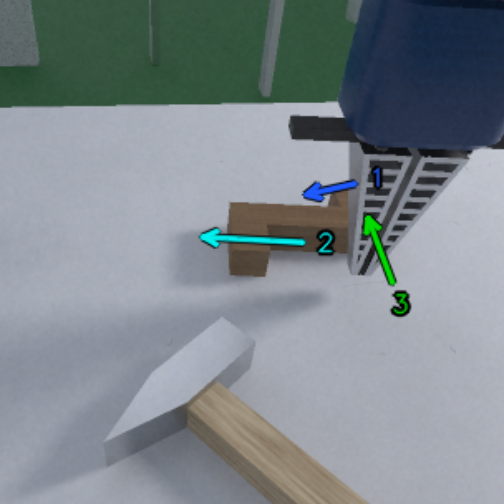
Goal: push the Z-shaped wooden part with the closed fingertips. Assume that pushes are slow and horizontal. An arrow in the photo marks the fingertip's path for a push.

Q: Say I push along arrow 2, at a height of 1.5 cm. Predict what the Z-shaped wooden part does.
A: It slides, and turns clockwise by about 15° (seen from above).
